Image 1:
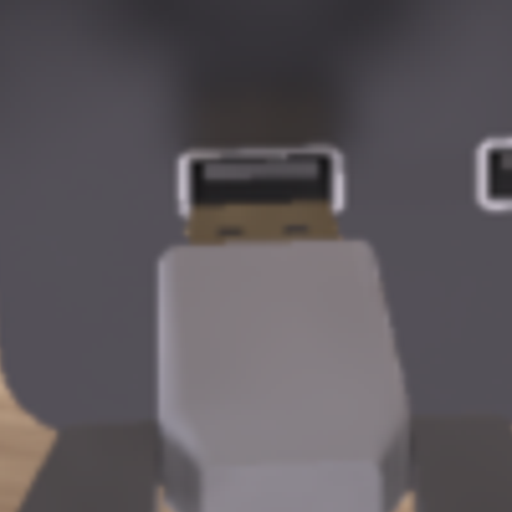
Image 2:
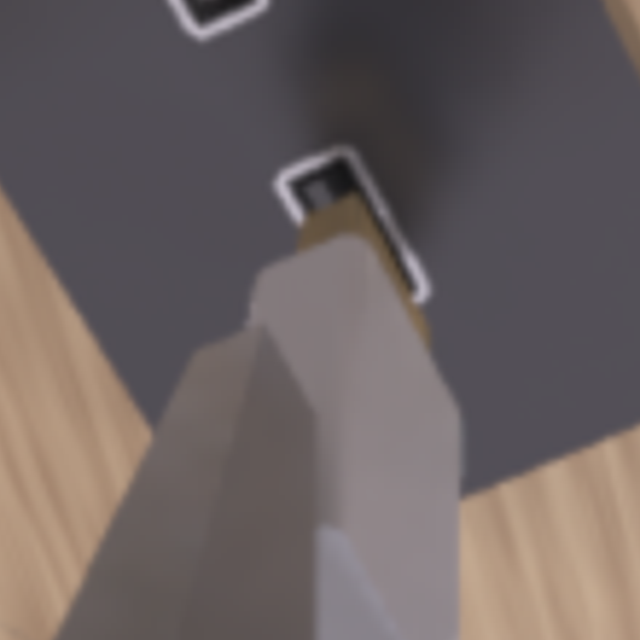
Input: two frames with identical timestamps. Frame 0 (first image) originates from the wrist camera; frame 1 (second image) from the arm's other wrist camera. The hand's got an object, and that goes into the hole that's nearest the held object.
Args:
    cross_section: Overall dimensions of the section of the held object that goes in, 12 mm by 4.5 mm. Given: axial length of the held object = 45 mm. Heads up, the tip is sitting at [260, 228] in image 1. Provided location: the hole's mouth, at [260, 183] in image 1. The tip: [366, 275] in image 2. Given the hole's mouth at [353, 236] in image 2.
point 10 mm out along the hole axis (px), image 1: [261, 229]
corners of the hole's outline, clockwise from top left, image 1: [185, 158], [333, 152], [335, 208], [188, 213]
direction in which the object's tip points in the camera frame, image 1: [-0.03, -0.34, 0.94]
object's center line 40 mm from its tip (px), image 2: [339, 575]
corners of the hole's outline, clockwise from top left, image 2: [282, 180], [345, 152], [423, 292], [361, 319]
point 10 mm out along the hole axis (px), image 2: [349, 300]
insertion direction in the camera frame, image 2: [0.00, -0.44, 0.90]
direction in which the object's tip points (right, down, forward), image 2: [0.01, -0.41, 0.91]
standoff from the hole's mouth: 7.0 mm
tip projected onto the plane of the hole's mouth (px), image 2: [368, 231]
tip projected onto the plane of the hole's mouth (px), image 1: [260, 196]
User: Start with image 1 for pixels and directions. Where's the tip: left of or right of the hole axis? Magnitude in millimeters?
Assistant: left, 0.1 mm
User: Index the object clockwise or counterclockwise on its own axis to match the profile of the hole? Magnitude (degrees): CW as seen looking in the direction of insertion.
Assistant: counterclockwise, 1°
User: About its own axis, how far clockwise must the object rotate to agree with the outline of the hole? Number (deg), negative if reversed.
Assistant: -1
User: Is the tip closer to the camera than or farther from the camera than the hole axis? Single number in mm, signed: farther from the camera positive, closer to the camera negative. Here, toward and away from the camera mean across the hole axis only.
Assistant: +1.2
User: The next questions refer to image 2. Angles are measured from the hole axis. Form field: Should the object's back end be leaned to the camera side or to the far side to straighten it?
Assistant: The back end should be leaned 2° to the far side.
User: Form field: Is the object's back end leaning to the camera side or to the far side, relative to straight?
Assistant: The back end leans 2° to the camera side.
